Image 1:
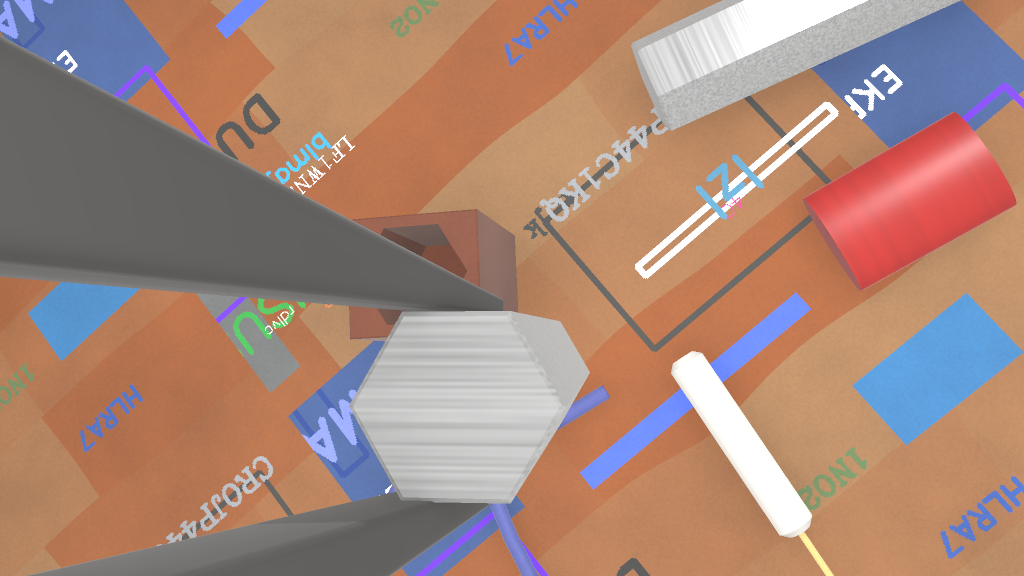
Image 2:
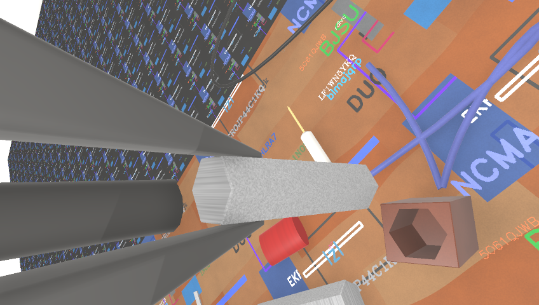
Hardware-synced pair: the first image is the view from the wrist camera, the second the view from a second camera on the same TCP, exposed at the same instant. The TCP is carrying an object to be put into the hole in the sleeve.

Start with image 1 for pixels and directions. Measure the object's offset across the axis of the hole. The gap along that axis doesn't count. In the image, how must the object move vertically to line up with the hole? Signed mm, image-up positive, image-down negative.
+25 mm
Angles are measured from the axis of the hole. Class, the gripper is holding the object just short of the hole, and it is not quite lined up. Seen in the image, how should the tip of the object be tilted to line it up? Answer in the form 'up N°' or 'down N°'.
down 2°
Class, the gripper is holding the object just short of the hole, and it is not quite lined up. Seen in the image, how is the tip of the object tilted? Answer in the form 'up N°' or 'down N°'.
up 2°
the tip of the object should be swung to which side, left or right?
right
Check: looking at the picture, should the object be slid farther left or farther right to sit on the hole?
Farther left
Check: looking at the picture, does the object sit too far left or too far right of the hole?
Too far right
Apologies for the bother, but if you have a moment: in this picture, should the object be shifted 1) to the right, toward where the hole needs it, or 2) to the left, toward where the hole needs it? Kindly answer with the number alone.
2
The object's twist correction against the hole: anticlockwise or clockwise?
The twist correction is anticlockwise.
